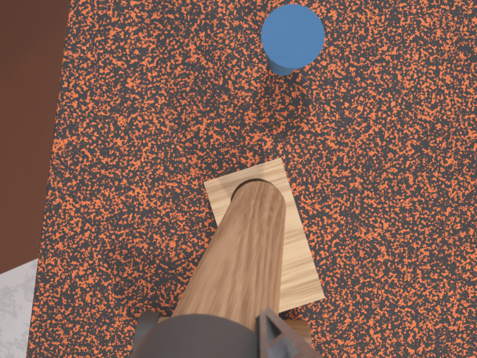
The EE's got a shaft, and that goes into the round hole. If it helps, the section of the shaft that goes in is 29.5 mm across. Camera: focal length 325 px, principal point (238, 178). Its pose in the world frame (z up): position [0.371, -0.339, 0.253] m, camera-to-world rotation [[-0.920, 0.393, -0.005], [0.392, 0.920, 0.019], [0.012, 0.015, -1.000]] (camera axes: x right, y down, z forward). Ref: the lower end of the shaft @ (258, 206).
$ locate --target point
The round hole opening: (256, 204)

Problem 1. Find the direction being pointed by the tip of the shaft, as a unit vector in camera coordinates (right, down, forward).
[0.16, -0.29, 0.94]
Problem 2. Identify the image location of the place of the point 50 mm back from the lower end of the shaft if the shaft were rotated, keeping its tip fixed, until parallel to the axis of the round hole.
(268, 219)
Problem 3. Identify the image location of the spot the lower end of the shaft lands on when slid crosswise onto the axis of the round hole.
(257, 206)
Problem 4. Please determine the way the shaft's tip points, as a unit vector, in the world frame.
[-0.27, -0.18, -0.95]
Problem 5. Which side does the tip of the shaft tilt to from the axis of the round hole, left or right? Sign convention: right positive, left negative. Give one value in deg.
10
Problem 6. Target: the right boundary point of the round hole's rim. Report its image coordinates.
(282, 204)
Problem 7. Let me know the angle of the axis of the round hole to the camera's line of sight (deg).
7 deg
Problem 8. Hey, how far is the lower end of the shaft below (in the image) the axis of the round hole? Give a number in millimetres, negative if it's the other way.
0.1
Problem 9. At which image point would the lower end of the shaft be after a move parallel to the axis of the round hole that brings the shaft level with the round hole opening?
(257, 204)
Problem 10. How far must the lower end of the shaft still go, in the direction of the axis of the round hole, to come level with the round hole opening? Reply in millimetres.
Unclear when looking along the axis: probably 0 to 19 mm. A look from the side would help.
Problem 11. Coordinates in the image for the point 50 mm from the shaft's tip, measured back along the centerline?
(245, 253)
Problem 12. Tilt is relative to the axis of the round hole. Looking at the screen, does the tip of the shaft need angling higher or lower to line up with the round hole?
Lower
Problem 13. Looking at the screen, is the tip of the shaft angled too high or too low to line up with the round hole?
Too high
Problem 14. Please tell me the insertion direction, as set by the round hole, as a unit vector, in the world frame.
[0.00, 0.00, -1.00]
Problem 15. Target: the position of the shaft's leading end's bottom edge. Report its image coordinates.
(259, 231)
